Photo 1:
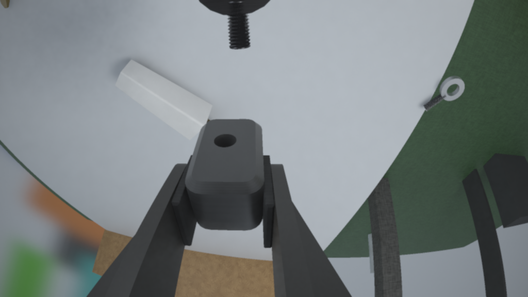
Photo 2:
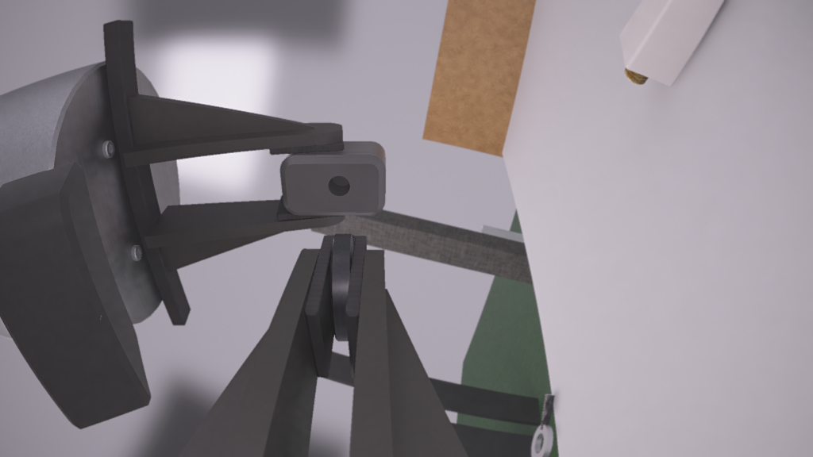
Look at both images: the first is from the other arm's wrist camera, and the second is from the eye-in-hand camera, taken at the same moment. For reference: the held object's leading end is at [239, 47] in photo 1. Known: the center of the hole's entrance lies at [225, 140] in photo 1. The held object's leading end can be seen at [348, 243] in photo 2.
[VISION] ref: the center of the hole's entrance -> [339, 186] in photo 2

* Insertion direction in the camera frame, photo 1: [-0.03, 0.79, 0.62]
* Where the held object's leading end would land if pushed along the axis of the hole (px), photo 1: [241, 131]

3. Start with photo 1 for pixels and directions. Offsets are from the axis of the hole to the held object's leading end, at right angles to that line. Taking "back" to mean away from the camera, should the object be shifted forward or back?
forward
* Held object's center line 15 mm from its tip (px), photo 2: [344, 281]
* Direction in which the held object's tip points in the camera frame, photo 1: [0.03, 0.81, 0.59]
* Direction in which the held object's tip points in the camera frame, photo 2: [-0.10, -0.43, 0.90]
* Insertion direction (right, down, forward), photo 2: [-0.06, -0.48, 0.88]
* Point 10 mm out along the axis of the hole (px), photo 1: [222, 106]
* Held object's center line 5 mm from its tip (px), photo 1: [238, 25]

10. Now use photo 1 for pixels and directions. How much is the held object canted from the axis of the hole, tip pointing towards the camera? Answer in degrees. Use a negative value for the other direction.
2

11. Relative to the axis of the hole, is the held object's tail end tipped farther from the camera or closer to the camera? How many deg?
2° farther

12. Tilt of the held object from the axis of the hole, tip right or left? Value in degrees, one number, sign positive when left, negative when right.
-3

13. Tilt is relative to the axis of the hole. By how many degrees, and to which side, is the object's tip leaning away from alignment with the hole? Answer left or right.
3 degrees, right
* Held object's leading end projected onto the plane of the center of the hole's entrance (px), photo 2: [354, 200]

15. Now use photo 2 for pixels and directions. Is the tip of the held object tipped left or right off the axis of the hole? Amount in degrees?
1° left

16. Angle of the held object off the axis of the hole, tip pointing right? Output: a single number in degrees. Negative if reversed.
-1
